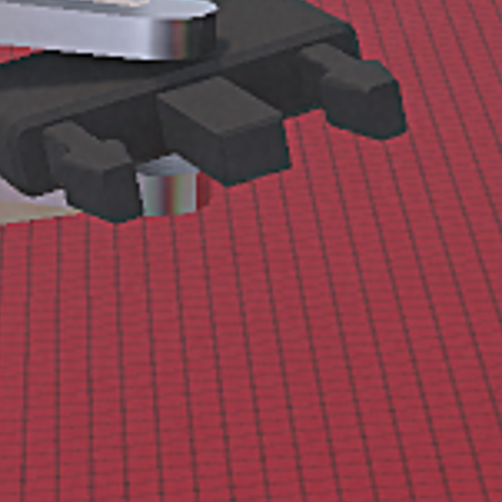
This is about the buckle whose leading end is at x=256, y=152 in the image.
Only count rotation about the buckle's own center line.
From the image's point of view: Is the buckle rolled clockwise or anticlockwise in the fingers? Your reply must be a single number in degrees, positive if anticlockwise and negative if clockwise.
13
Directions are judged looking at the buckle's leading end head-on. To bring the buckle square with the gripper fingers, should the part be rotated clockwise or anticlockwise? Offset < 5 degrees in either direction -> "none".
Clockwise
